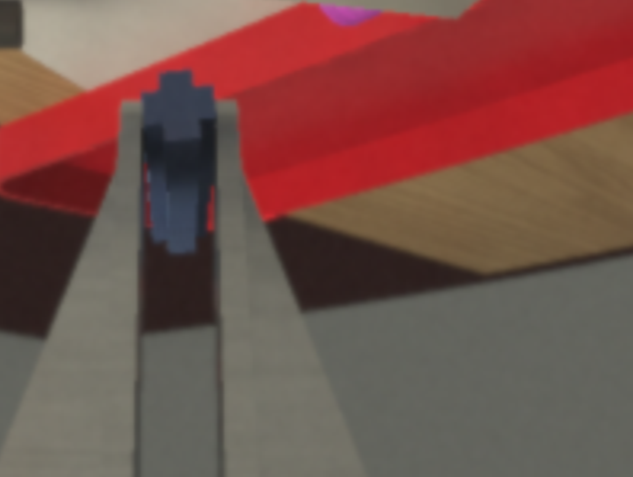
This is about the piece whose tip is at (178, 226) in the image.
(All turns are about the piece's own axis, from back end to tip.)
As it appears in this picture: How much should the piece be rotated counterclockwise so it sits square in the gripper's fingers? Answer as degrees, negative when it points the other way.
-6

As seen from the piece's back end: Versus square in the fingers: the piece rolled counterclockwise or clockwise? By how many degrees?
counterclockwise, 6°

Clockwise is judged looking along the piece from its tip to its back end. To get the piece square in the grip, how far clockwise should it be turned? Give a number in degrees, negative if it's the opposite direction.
-6
